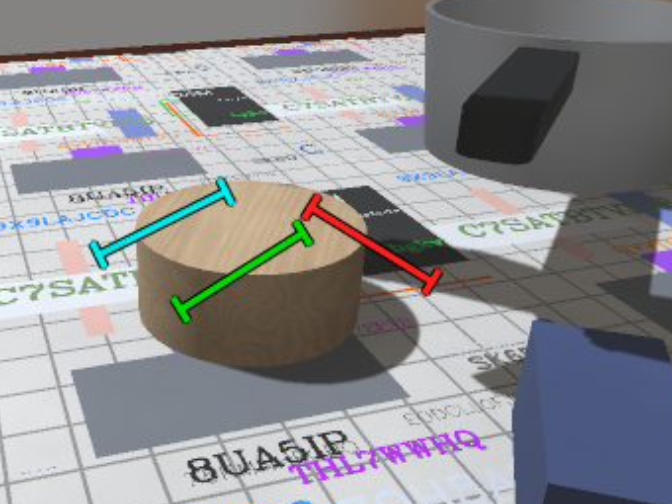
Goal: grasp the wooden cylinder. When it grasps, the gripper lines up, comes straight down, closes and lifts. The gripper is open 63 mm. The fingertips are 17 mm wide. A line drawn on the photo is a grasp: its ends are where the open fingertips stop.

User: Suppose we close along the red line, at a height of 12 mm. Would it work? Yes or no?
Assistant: No
